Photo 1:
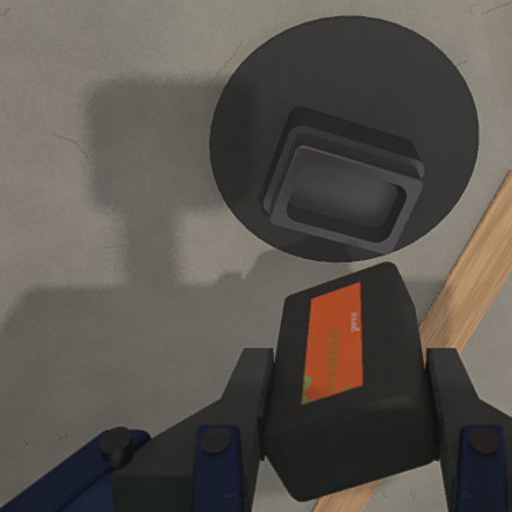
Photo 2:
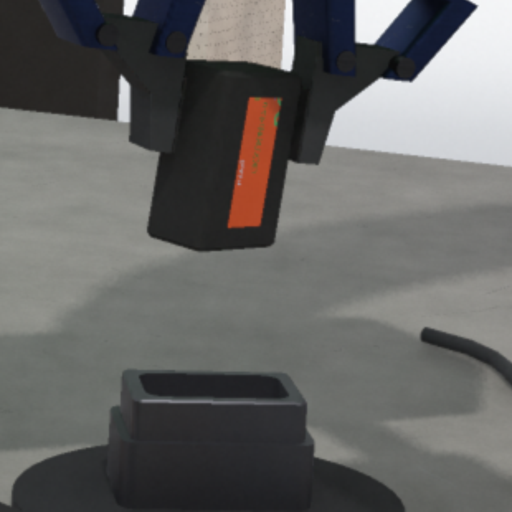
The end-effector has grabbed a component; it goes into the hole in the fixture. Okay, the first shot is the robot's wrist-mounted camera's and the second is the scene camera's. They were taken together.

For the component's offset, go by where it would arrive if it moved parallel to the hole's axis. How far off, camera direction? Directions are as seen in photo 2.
8.1 mm too far from the camera.

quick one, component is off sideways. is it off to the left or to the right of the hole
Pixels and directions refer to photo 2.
to the left

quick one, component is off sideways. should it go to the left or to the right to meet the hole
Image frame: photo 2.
to the right

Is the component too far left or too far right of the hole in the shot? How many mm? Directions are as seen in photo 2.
Left, 2.4 mm

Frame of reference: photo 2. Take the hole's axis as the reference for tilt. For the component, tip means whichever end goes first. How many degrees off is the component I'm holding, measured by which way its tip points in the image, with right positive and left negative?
-6°

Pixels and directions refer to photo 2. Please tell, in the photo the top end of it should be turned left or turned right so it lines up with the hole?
left
